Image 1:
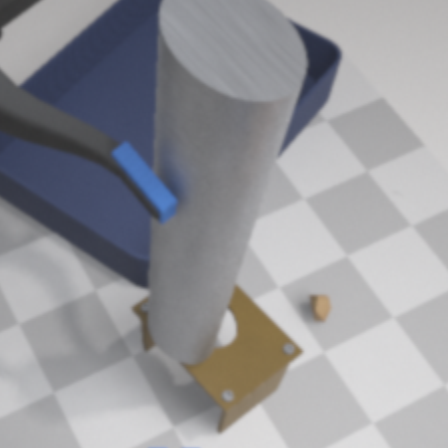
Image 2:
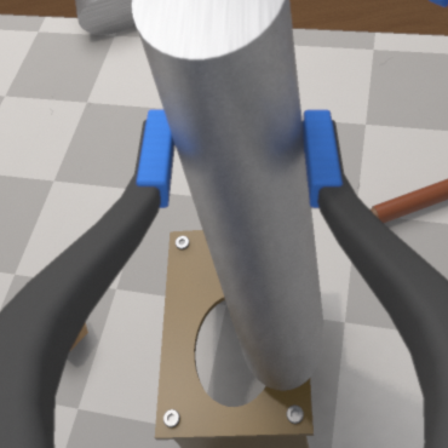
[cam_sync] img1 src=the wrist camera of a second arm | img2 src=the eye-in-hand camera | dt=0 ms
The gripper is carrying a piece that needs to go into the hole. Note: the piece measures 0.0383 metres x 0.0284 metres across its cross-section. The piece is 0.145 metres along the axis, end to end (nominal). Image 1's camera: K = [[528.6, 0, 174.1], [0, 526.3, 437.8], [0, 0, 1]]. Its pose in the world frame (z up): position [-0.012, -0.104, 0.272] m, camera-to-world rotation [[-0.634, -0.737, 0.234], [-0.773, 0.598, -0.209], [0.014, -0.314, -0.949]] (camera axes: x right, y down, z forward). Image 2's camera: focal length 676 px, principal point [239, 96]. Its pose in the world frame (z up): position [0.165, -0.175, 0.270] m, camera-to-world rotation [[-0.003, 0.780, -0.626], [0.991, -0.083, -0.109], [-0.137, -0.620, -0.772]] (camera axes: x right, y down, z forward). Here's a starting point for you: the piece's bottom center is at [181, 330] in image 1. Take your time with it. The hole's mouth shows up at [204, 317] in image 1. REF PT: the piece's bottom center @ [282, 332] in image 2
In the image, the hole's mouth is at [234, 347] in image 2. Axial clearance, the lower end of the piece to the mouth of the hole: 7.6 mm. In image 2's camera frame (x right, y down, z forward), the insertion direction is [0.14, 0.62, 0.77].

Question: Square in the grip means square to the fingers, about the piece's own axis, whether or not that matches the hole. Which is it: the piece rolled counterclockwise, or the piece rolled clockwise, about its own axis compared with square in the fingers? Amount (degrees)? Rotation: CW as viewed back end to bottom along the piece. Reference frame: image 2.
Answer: Clockwise, 0.8°
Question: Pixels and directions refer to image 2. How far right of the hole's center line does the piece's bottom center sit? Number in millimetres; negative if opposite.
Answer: 17
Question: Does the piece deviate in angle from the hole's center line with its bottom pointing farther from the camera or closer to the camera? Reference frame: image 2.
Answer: Closer
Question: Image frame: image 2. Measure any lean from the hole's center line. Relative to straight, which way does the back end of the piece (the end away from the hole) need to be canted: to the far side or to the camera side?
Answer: Camera side
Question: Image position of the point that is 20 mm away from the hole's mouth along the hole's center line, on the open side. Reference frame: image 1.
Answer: [207, 294]
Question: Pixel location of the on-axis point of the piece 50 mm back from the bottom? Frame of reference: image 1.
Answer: [191, 274]
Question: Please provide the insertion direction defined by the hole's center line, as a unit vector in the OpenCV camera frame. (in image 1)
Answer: [-0.01, 0.31, 0.95]
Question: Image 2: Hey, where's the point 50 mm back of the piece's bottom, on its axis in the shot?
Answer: [266, 255]
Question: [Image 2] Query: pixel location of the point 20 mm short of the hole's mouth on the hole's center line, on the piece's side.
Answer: [225, 326]
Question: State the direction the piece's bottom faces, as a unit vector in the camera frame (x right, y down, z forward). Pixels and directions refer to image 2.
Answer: [0.14, 0.68, 0.72]
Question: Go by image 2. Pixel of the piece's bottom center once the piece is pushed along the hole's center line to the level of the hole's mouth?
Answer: [284, 339]
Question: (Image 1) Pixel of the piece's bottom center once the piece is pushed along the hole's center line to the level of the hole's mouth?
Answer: [180, 338]
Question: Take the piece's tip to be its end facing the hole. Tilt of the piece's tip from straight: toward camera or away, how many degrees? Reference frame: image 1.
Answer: Away, 3.3°
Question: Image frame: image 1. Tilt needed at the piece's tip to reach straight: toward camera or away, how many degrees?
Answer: Toward, 3.3°
